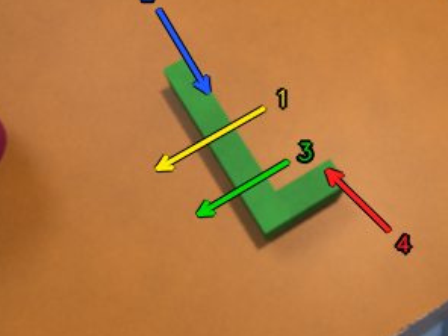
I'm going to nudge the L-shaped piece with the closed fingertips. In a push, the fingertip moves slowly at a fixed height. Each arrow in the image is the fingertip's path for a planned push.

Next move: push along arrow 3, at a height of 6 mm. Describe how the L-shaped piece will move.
It slides, and turns clockwise by about 40° (seen from above).
